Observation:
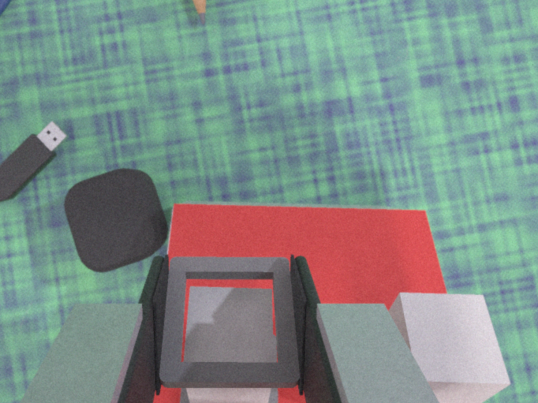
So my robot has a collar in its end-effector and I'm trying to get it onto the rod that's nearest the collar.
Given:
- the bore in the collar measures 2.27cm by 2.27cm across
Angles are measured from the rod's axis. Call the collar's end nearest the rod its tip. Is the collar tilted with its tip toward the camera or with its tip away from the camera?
It's tilted 3° with its tip toward the camera.
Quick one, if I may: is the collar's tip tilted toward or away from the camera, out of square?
Toward
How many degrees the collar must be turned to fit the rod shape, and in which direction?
2° clockwise
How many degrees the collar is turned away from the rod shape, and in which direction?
2° counterclockwise
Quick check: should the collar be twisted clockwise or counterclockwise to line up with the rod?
clockwise
